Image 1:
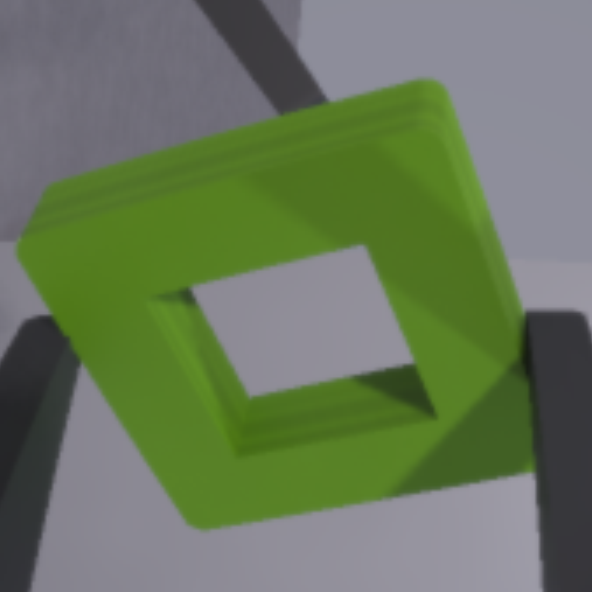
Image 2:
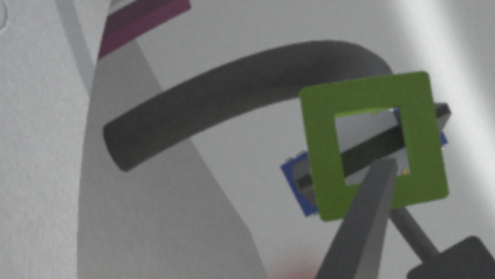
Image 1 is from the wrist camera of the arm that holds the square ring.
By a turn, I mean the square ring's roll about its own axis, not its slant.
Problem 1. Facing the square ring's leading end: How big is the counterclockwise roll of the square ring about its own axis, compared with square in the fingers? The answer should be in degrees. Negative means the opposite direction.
-17

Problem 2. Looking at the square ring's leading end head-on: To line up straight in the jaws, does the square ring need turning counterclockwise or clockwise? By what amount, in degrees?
Counterclockwise, 17°

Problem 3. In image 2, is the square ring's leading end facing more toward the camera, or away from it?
Toward

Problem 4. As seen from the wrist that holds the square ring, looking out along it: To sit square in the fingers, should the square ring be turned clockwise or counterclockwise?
Clockwise
